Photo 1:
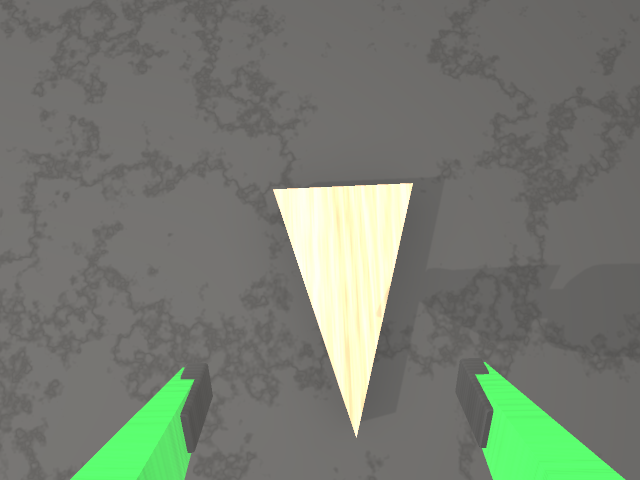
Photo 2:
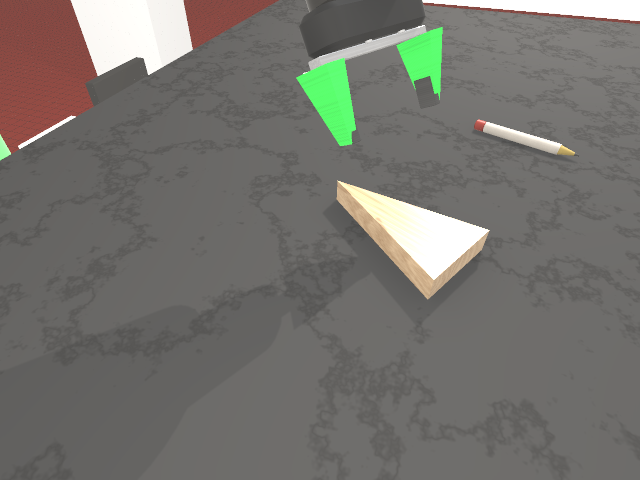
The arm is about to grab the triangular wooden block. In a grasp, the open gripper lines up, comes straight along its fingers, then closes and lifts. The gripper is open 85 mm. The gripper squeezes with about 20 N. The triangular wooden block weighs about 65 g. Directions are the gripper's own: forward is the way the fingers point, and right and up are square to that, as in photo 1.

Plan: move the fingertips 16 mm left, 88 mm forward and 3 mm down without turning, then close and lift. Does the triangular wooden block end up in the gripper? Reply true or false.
false

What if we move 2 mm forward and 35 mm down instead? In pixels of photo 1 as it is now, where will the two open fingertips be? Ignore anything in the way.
[223, 449] and [444, 445]

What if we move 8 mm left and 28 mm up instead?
[174, 310] and [441, 305]

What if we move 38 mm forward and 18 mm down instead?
[235, 351] and [423, 347]

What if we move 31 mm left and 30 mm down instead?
[139, 445] and [365, 441]

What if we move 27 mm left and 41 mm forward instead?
[174, 315] and [366, 311]

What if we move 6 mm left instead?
[193, 380] and [439, 376]

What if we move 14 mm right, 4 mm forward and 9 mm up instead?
[250, 350] and [495, 346]
